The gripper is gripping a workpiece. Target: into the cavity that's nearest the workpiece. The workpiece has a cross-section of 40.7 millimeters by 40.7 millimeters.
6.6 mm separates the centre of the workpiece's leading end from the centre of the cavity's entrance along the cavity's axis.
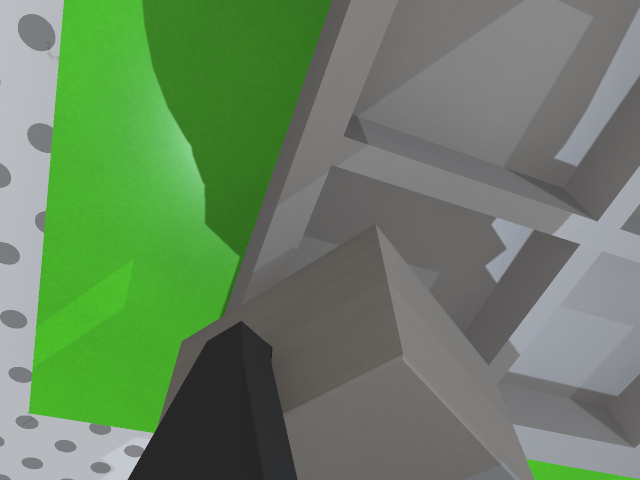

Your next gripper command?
Swing the workpiece's tail end 2° right, pivoting on its leading end. Turn it 34° counterclockwise, as seen from its tail end. Move the workpiece 13 mm right. Then slide it straight in.
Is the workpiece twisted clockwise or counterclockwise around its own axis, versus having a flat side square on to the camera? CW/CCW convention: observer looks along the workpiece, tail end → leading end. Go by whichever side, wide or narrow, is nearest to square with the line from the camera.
counterclockwise
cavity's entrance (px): (403, 311)
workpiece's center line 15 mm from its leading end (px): (347, 424)
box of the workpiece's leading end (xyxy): [182, 222, 490, 446]
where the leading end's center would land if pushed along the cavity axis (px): (338, 329)
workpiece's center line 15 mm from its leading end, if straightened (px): (351, 422)
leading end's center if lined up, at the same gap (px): (411, 336)
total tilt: 3°
